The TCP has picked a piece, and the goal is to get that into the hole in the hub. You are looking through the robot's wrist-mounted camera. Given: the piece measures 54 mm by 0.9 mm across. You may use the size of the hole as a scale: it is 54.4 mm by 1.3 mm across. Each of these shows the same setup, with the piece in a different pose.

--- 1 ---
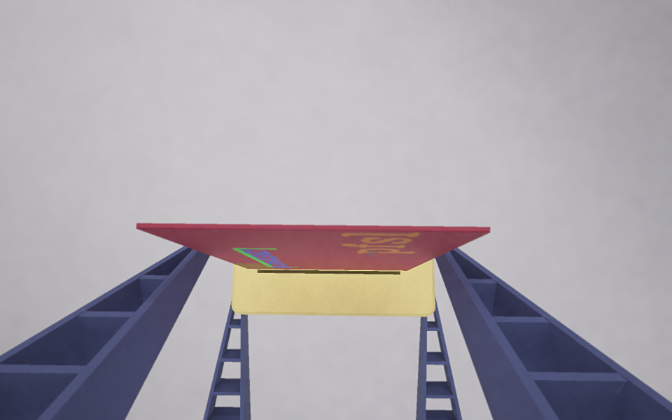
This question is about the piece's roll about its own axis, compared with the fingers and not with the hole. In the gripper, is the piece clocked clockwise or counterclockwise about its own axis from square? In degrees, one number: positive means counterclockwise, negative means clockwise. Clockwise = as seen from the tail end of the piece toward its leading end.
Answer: 0
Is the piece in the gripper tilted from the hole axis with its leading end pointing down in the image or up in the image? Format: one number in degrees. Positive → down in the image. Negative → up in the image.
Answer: 0
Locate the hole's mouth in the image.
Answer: (328, 272)
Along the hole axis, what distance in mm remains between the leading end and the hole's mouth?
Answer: Hard to tell from nearly end-on: probably 14 to 32 mm. A side view would help.

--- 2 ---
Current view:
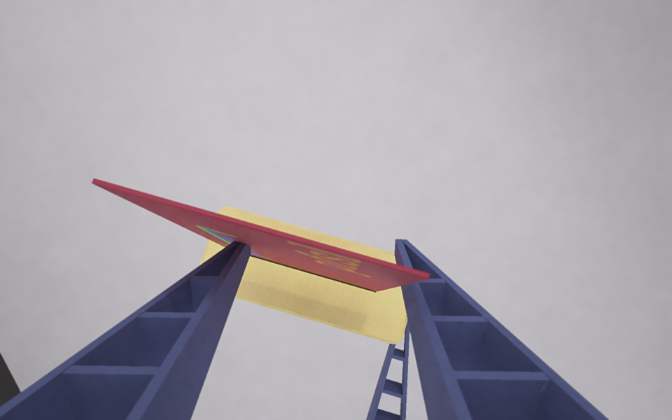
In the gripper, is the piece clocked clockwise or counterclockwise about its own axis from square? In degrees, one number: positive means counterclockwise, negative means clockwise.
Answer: -15
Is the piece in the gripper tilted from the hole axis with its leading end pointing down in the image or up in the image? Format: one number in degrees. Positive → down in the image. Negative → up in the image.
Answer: 0
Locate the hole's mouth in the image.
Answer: (303, 269)
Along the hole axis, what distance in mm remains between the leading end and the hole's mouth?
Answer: Hard to tell from nearly end-on: probably 4 to 22 mm. A side view would help.

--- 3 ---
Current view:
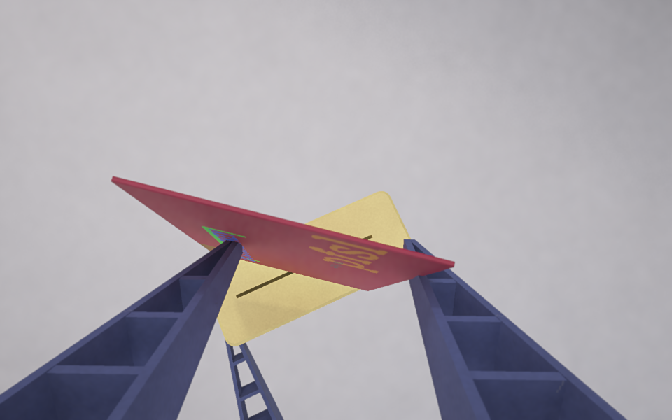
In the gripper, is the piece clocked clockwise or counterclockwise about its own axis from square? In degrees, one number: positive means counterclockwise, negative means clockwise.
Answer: -13
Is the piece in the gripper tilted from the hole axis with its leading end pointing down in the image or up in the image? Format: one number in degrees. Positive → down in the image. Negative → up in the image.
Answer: +1
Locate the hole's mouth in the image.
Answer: (305, 266)
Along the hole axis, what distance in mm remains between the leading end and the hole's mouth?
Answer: Hard to tell from nearly end-on: probably 8 to 26 mm. A side view would help.

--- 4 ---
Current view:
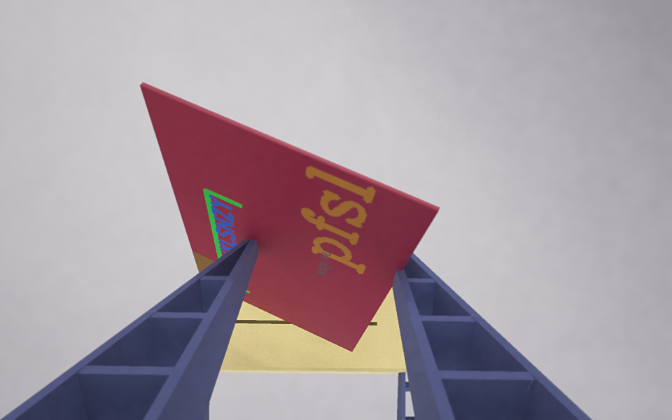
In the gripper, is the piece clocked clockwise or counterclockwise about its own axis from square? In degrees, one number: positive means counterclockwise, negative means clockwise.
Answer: -22
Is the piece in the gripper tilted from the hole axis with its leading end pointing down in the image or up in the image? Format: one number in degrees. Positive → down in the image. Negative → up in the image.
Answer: +10
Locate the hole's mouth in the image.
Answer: (301, 322)
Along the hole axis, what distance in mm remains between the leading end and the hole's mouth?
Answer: Hard to tell from nearly end-on: probably 10 to 28 mm. A side view would help.

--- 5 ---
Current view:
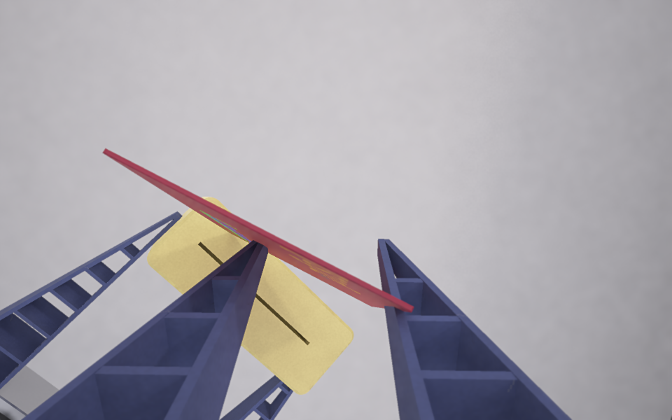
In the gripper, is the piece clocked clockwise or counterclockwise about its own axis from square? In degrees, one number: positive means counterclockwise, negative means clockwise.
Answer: -26
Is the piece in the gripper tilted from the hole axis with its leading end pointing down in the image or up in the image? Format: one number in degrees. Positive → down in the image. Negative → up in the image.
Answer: +14
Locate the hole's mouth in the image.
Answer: (256, 295)
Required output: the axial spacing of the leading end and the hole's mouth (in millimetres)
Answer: 11 mm

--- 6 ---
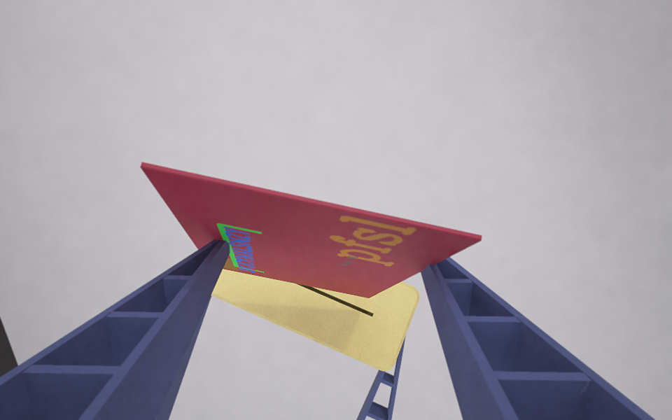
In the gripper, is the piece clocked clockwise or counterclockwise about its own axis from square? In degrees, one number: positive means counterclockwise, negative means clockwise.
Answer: -9
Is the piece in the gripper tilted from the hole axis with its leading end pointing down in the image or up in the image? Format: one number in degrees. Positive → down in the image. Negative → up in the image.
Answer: +6
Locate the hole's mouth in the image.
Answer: (301, 284)
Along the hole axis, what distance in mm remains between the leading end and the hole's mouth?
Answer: Hard to tell from nearly end-on: probably 4 to 21 mm. A side view would help.

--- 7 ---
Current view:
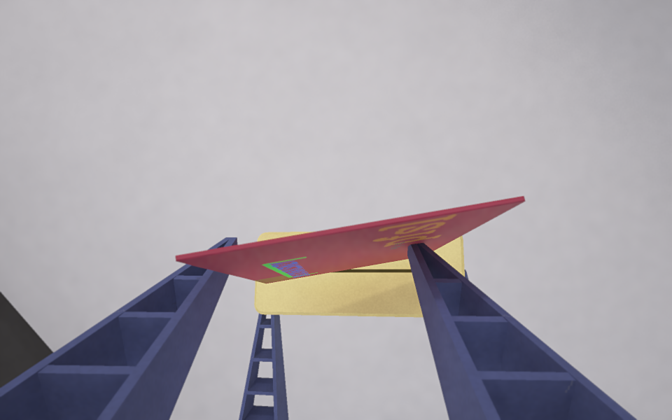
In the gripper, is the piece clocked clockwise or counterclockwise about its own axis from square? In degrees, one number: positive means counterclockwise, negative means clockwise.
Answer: +10
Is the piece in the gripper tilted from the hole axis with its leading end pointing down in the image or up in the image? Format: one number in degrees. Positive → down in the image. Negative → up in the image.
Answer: 0
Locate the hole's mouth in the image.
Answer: (350, 270)
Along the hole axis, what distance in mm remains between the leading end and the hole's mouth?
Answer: Hard to tell from nearly end-on: probably 7 to 25 mm. A side view would help.

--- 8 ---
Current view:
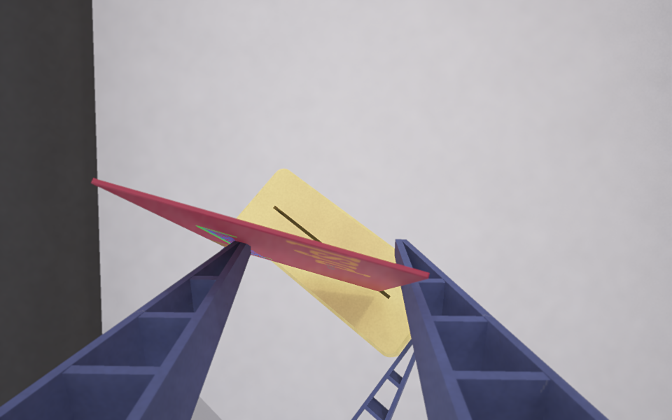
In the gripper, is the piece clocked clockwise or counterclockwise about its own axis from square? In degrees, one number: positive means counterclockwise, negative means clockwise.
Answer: -15
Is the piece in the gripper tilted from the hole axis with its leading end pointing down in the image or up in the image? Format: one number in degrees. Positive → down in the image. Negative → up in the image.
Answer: -6
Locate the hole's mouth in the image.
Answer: (328, 249)
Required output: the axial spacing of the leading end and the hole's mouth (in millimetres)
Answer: 7 mm
